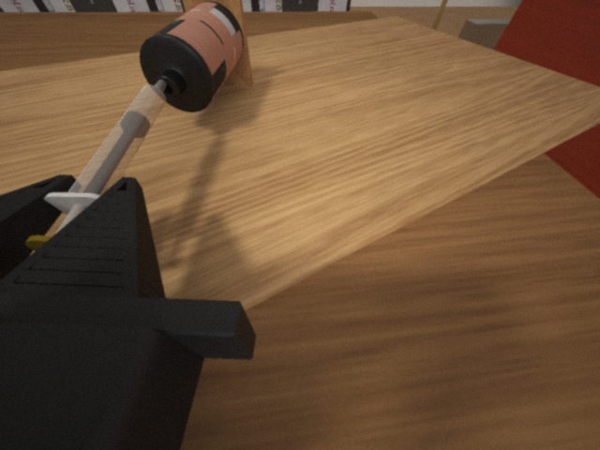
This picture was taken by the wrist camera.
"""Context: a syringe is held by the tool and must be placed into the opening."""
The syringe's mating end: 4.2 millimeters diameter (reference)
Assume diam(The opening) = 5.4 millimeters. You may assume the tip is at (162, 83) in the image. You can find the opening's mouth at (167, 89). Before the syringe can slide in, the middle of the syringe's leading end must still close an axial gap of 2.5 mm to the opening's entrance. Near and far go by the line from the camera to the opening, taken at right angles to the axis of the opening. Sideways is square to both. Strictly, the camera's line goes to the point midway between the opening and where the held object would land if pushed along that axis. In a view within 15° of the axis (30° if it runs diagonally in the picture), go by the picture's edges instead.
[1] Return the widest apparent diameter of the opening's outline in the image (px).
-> 13 px
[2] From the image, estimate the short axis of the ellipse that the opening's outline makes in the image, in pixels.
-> 8 px
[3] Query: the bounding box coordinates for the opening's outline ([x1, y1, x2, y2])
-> [162, 83, 173, 94]
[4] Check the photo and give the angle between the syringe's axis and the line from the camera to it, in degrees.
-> 36 degrees
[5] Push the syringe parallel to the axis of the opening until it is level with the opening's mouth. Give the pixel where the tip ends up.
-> (164, 81)
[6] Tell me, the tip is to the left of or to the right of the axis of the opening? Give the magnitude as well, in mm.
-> left, 3.0 mm
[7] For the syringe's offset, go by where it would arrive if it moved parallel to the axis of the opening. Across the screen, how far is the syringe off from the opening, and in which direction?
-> 3.0 mm to the left
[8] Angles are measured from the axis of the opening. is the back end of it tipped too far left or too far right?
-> right
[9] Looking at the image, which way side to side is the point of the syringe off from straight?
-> Left
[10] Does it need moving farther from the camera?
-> Yes.
